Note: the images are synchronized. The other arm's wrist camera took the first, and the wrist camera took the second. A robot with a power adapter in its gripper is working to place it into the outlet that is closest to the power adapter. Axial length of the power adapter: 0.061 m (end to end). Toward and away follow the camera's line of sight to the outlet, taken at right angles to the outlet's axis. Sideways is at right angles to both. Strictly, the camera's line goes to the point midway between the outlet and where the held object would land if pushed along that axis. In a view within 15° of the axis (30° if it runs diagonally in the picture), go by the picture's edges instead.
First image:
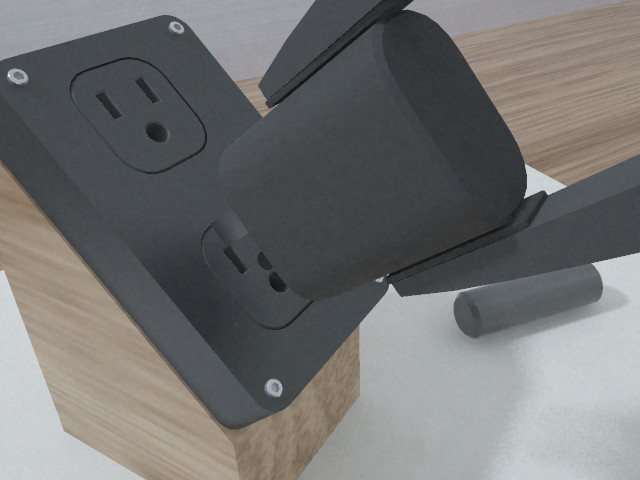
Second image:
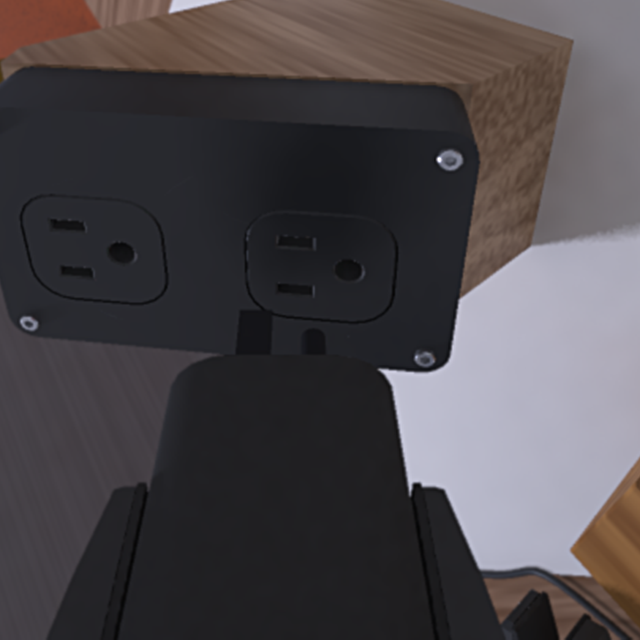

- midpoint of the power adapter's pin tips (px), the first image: (250, 240)
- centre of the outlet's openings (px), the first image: (264, 263)
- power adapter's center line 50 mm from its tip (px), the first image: (411, 141)
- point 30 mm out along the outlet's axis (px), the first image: (334, 207)
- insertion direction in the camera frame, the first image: [-0.57, 0.43, 0.70]
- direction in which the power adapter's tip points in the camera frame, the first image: [-0.64, 0.35, 0.69]
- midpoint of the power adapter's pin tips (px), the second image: (283, 335)
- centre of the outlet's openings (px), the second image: (319, 269)
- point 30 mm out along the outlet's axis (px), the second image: (306, 399)
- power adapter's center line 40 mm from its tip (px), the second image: (278, 566)
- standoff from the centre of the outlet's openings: 10 mm
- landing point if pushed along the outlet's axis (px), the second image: (289, 295)
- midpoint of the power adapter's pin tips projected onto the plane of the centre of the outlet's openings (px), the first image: (229, 258)
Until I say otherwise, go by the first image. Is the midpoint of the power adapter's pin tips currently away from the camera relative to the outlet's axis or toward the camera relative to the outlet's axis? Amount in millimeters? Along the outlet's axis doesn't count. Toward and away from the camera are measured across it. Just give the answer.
toward, 8 mm
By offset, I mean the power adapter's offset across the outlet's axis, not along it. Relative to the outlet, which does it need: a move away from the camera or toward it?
away
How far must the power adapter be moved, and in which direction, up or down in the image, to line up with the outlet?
6 mm down
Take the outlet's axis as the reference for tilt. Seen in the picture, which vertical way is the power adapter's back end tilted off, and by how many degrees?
Down, 6°
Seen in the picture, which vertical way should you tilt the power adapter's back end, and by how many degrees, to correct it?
Up, 6°
